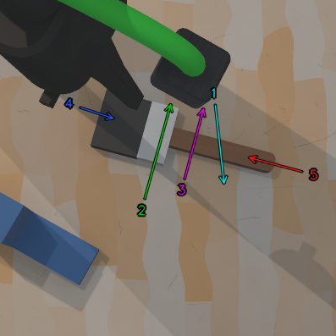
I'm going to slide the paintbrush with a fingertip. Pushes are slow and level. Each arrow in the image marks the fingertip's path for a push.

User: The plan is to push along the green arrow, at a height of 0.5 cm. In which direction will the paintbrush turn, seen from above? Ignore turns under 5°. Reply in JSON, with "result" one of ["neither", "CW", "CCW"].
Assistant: {"result": "CW"}
